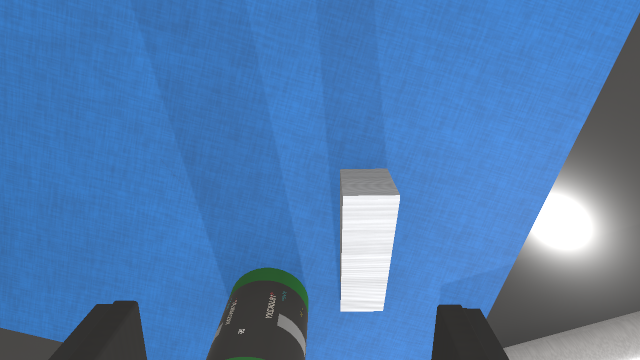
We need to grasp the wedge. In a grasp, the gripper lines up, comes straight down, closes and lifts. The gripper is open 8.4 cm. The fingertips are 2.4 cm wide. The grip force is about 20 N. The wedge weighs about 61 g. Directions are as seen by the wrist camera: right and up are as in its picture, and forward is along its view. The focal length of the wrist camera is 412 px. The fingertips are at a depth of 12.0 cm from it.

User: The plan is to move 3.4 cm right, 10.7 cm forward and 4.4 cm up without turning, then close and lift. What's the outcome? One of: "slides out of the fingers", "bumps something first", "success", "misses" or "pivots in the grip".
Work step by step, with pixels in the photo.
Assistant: Open fingertips: (288, 185) and (440, 186)
Their height above the table: 2.1 cm
Way in: clear.
The fingers overlap it by 2.4 cm from their tips.
Width at the pads: 2.8 cm
Once gripped, the pads press on it head-on.
Weight: about 61 g
Center of mass: (364, 233), 3.0 cm horizontally from the middle of where it's gripped
The pads can hold that.
Answer: success

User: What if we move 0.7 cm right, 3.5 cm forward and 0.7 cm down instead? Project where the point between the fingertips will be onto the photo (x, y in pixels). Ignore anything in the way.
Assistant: (312, 323)

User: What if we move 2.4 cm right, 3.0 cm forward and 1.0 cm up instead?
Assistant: (361, 280)
